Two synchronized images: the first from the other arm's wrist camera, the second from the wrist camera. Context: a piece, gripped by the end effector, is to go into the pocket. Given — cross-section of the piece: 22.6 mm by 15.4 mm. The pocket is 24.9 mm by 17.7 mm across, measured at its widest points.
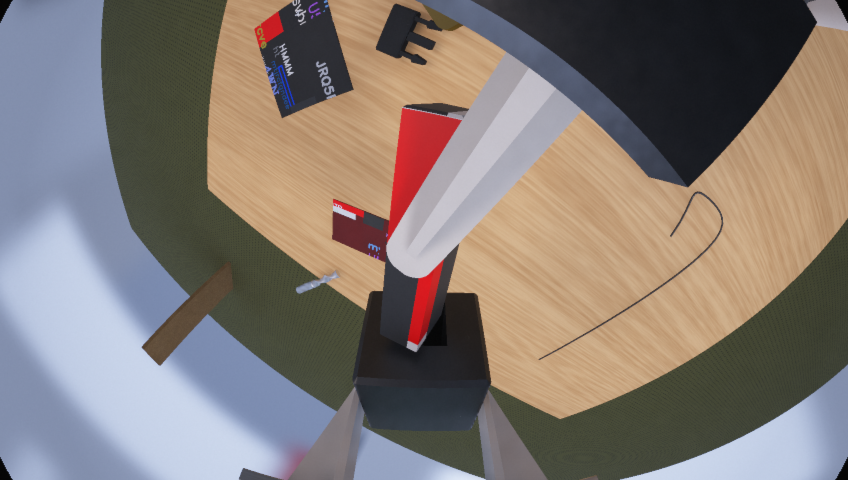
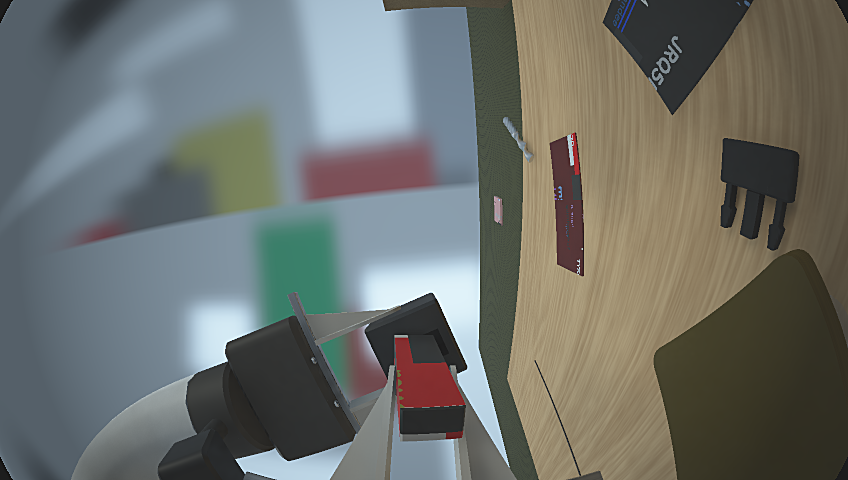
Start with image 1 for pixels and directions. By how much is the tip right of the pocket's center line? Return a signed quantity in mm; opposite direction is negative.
-5
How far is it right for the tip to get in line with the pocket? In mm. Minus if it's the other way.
5
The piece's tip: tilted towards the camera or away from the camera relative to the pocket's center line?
Towards
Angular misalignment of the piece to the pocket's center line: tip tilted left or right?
Left
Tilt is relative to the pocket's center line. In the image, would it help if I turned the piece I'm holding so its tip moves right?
Yes
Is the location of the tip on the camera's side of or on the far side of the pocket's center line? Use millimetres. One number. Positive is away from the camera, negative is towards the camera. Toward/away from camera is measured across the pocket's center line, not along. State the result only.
-5
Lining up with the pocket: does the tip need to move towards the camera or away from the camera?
Away
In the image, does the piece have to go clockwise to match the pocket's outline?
No.
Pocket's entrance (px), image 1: (424,321)
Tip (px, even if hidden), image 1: (411,325)
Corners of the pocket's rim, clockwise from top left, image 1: (404,299), (444,300), (447,345), (401,345)
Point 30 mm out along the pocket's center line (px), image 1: (426,265)
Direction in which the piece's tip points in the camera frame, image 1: [-0.14, 0.84, 0.52]
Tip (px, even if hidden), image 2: (413,346)
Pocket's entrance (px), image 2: (424,349)
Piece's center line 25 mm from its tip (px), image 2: (417,363)
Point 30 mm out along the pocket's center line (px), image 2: (426,365)
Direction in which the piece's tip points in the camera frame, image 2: [-0.12, -0.01, 0.99]
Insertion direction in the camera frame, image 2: [-0.02, 0.09, 1.00]
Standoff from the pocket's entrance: 3 mm
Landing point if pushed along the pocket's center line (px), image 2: (413,345)
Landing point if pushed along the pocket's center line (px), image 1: (411,330)
